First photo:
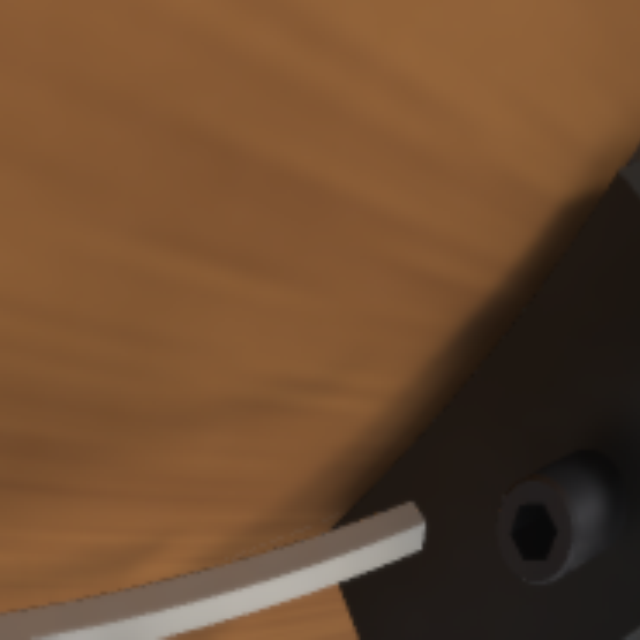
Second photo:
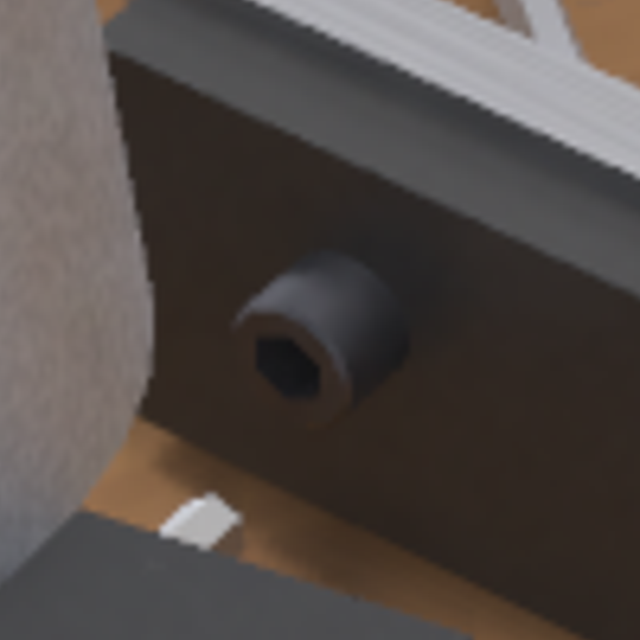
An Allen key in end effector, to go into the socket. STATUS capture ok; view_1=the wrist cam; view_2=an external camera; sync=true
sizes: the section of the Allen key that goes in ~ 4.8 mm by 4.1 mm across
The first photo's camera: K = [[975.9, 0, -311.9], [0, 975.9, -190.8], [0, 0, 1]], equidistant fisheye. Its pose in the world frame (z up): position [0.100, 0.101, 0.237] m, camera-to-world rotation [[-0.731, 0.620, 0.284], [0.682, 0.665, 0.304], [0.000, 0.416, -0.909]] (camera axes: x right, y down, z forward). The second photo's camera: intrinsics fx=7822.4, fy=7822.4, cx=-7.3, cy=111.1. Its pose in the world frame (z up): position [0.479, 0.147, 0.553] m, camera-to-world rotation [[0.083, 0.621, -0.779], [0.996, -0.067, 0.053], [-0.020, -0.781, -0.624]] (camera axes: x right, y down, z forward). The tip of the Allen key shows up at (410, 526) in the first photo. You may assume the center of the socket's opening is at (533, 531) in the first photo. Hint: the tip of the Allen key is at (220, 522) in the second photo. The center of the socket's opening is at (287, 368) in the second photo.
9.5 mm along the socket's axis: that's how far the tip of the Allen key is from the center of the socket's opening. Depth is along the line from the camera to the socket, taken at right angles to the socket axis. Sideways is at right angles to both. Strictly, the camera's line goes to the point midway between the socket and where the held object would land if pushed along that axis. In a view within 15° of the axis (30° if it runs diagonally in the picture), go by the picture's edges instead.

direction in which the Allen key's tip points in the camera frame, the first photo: [1.00, 0.00, 0.00]
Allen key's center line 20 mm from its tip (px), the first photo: (188, 601)
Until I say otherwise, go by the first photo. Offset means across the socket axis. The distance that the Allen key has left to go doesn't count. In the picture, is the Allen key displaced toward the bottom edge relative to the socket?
No
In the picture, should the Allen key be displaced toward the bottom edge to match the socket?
Yes
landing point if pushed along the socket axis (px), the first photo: (494, 489)
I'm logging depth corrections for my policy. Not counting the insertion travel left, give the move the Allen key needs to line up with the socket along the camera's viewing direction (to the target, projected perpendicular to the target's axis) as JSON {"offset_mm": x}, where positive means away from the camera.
{"offset_mm": -3}
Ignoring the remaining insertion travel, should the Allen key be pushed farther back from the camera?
No.
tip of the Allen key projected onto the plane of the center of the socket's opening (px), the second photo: (309, 444)
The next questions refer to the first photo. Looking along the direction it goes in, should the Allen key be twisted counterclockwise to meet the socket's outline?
No.
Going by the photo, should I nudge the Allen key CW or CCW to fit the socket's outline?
Nudge it 11° CW.
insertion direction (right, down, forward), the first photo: [1.00, 0.00, 0.00]
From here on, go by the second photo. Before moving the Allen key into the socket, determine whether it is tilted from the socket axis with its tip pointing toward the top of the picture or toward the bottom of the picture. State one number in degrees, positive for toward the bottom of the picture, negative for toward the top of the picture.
0
